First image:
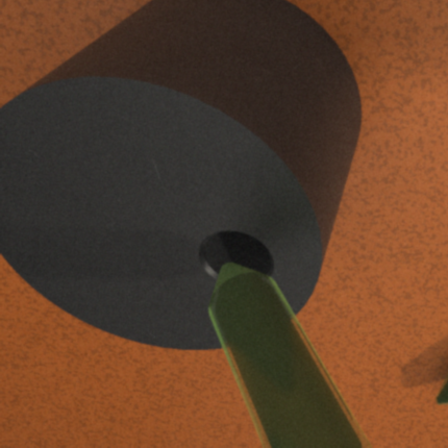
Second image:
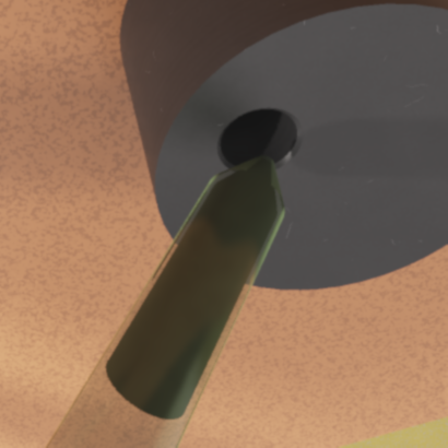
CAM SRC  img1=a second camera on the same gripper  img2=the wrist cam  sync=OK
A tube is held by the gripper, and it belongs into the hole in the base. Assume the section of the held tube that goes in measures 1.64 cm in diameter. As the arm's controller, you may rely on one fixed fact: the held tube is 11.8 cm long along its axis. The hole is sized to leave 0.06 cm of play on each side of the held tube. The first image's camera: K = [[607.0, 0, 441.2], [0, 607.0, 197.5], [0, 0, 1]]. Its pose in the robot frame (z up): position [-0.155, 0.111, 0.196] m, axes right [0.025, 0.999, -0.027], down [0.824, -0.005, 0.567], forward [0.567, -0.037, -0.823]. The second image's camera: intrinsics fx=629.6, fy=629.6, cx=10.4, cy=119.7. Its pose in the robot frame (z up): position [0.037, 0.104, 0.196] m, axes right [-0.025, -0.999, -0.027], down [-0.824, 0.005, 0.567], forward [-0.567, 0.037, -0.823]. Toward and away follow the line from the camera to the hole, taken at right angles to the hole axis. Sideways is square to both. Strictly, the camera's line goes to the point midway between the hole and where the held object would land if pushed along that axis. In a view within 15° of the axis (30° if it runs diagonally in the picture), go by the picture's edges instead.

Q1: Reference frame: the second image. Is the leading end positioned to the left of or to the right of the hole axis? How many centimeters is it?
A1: 0.09 cm left
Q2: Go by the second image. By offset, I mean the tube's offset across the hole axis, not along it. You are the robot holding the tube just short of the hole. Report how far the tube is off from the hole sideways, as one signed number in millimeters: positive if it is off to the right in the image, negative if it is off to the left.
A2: -0.9 mm
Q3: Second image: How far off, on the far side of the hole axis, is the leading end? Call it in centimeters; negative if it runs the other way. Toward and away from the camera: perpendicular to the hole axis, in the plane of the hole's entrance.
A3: 0.14
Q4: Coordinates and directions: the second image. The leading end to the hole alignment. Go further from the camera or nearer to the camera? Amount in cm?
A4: 0.14 cm nearer
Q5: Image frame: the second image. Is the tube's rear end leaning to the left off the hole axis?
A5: yes
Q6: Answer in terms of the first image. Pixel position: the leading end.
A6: (228, 269)
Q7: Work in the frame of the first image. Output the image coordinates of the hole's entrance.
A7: (236, 260)
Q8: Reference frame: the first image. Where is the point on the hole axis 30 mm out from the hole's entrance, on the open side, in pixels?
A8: (195, 348)
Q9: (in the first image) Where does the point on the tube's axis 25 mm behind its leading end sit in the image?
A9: (257, 328)
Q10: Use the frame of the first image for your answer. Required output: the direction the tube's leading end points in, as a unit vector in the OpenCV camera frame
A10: [-0.52, -0.44, 0.74]
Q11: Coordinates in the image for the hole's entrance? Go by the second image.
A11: (259, 142)
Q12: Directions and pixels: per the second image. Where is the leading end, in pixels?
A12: (265, 162)
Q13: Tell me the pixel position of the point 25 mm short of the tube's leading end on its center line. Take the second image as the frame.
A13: (228, 232)
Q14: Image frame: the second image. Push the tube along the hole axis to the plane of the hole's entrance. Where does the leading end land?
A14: (257, 148)
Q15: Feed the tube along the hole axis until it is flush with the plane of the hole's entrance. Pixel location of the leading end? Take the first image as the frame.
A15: (235, 255)
